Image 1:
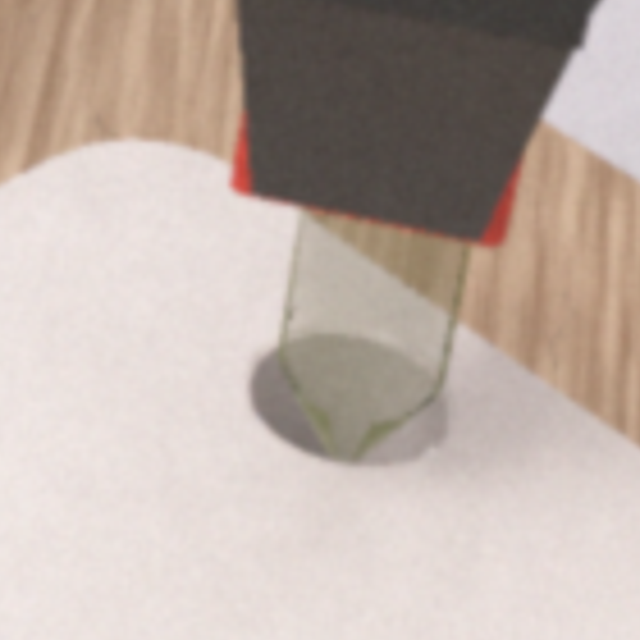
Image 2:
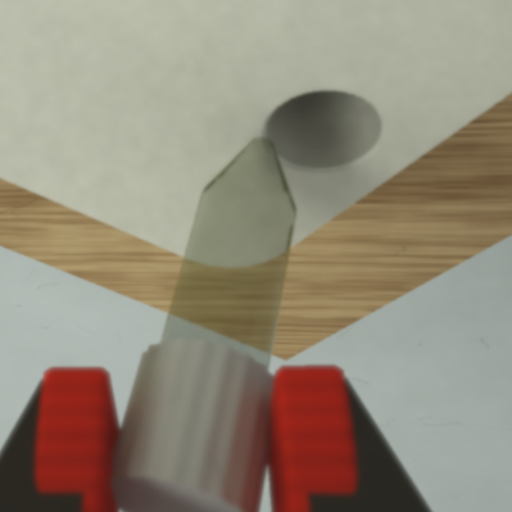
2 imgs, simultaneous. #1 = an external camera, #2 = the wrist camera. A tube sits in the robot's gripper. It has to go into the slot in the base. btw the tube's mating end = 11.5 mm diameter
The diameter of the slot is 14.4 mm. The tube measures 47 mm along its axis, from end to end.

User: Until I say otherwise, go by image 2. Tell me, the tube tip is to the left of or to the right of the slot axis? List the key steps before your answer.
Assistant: Tip at [262, 144], slot at [323, 134]
Gap along the axis ≈ 1.6 mm
Pushed straight in, it lands at [262, 135]
Its miss has a component of 61.0 px to the left
Scale that way ≈ 7.97 px/mm
Offset = 61.0 / 7.97 = 7.7 mm
So: left
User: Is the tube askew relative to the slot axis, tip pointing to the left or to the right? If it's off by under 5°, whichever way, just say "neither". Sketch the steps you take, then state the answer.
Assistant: Tip at [262, 144]
30 mm back along its center line: [215, 350]
If it were straight, that would be at [263, 357]
The difference has a component of 47.4 px to the left
At about 9.62 px/mm, that's 47.4 / 9.62 = 4.9 mm
Its back end leans asin(4.9 / 30) = 9° that way, so its tip points to the right
So: right
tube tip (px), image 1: [346, 447]
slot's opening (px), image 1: [349, 393]
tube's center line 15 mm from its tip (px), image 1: [369, 315]
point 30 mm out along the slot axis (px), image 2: [337, 345]
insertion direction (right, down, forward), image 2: [0.10, -0.76, 0.64]
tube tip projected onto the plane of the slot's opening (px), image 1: [343, 463]
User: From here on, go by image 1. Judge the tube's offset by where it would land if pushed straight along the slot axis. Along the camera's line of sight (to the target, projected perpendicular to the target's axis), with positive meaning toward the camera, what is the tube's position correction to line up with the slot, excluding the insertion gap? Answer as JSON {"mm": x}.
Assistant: {"mm": -7.6}
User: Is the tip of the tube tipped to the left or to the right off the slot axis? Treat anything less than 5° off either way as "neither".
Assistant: neither
